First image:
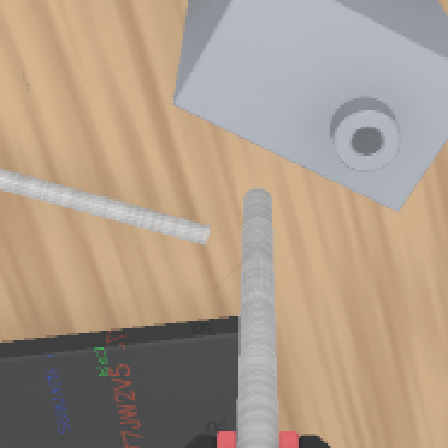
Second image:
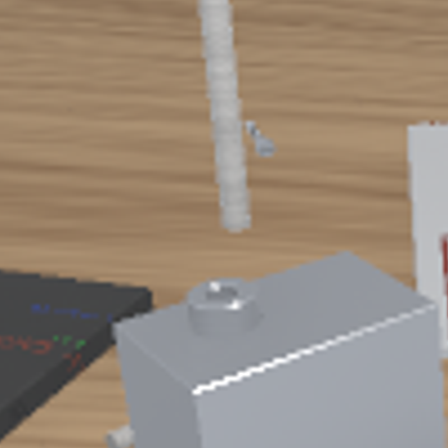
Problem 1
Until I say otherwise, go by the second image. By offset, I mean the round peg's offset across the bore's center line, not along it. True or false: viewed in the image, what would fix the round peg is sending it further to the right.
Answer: False

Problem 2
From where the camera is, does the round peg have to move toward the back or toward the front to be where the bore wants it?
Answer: front

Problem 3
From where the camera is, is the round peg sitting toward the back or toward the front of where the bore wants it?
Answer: back

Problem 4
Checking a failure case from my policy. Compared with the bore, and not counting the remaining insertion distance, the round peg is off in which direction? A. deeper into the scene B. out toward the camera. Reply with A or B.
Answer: A
